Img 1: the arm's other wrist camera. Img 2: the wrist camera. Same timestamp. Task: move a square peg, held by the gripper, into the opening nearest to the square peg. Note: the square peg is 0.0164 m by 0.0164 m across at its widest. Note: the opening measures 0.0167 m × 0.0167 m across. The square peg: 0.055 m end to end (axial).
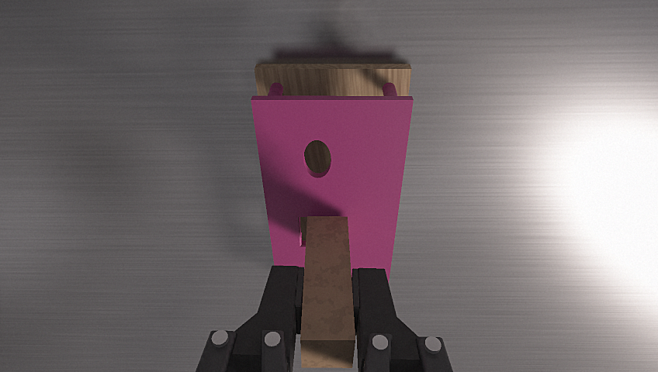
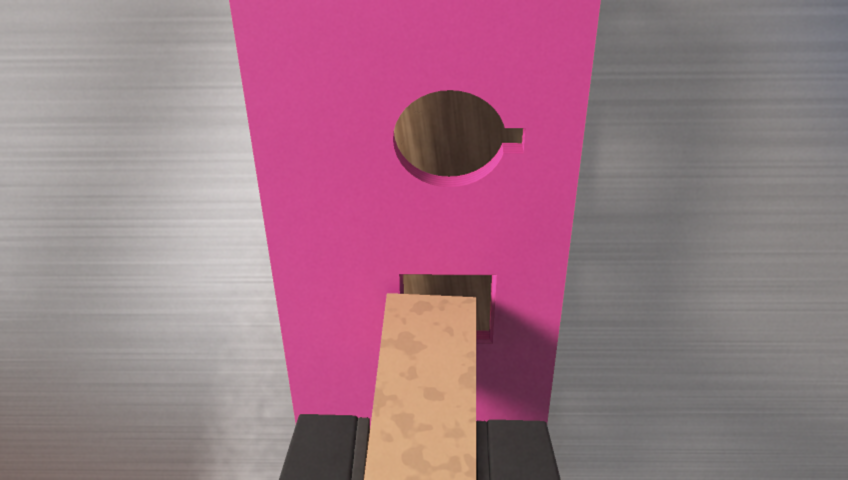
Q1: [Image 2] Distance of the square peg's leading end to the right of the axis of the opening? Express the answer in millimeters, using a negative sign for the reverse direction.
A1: -3
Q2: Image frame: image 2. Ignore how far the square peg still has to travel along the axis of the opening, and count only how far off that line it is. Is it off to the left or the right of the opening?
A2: left
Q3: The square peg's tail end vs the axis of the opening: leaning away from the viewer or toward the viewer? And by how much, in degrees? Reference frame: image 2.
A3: 0.1° toward
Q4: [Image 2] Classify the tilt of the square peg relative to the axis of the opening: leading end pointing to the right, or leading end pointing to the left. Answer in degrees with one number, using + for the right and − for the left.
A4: +1.5
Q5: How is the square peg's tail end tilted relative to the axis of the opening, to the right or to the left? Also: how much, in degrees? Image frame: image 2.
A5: 1.5° left
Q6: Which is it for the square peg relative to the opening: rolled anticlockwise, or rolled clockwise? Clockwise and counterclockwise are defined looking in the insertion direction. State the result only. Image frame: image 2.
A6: clockwise
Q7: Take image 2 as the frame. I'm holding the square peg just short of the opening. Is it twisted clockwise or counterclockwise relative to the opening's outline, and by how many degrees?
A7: Clockwise, 1.6 degrees.
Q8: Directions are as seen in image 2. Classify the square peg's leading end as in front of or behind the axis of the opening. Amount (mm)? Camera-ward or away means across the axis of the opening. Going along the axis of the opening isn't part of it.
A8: 3 mm behind
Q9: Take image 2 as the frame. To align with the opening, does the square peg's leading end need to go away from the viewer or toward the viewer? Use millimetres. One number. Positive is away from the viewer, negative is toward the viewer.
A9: -3
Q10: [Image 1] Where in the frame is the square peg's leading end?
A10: [327, 230]
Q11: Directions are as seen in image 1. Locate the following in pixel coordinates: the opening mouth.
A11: [319, 232]
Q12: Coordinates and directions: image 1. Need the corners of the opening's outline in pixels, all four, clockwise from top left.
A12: [299, 217], [339, 218], [339, 246], [301, 245]
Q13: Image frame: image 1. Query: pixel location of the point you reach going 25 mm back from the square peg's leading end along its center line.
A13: [327, 278]
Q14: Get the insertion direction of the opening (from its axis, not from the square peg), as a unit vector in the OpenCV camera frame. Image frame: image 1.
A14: [0.02, -0.61, 0.79]
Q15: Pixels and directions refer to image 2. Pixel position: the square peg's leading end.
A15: [430, 327]
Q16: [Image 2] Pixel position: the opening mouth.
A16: [447, 310]
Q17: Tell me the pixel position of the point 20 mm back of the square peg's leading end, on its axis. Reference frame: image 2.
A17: [425, 408]
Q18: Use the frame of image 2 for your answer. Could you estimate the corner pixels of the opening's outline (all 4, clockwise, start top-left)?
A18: [402, 276], [493, 277], [489, 341], [404, 341]
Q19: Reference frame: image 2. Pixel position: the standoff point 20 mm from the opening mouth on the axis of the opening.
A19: [447, 389]
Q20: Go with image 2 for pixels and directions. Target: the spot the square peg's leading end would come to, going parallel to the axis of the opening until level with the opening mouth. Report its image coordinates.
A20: [430, 320]
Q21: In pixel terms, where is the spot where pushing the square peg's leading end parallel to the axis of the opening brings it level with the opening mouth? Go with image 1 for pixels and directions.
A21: [327, 227]
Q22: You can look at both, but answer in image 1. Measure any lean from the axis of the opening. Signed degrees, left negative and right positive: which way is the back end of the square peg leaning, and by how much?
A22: +1.5°
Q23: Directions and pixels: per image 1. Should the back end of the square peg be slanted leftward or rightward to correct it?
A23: It should be slanted leftward.
